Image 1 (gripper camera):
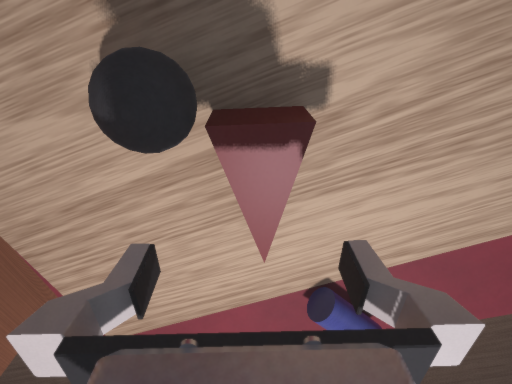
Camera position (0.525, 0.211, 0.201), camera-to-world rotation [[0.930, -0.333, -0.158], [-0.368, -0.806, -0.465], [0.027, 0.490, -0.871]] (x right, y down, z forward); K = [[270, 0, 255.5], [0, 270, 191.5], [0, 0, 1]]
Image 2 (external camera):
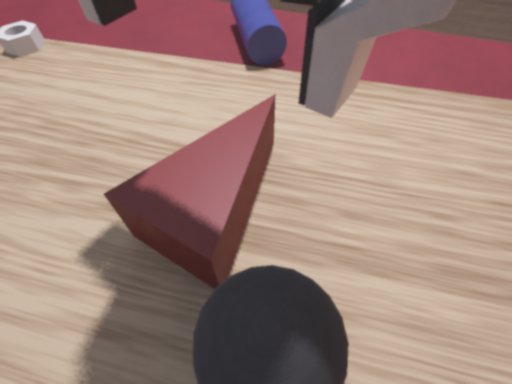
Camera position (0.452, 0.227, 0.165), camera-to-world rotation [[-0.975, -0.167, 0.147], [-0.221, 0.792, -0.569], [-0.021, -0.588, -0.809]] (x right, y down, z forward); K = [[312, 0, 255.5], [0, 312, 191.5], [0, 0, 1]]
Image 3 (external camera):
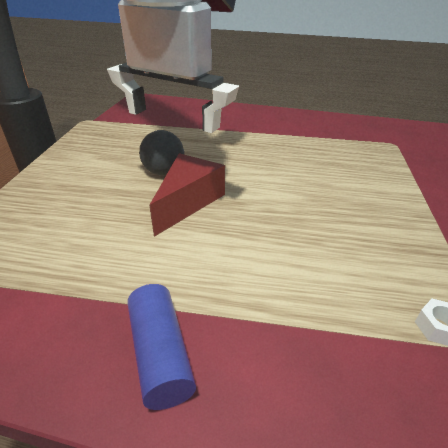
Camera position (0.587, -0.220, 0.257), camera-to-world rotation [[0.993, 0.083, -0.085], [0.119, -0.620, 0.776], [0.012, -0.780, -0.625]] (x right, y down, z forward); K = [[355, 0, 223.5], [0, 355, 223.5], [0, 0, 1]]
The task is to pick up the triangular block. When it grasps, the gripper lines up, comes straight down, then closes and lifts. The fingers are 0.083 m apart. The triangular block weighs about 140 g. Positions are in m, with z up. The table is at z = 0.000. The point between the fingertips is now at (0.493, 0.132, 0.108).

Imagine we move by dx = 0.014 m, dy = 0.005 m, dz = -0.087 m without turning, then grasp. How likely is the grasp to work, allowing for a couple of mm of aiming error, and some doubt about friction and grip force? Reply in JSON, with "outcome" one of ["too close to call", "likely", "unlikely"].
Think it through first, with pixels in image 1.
Open fingertips: (206, 162) and (321, 161)
Their height above the table: 0.021 m
Way in: clear.
The fingers overlap it by 0.022 m from their tips.
Width at the pads: 0.050 m
Once gripped, the pads press on it about 15° from head-on.
Weight: about 140 g
Center of mass: (260, 166), 0.003 m horizontally from the middle of where it's gripped
The pads can hold that.
Answer: {"outcome": "likely"}

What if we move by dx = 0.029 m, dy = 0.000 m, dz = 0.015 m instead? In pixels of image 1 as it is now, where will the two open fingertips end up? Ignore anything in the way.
(211, 263) and (422, 259)

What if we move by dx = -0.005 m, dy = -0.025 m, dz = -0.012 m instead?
(180, 278) and (334, 275)
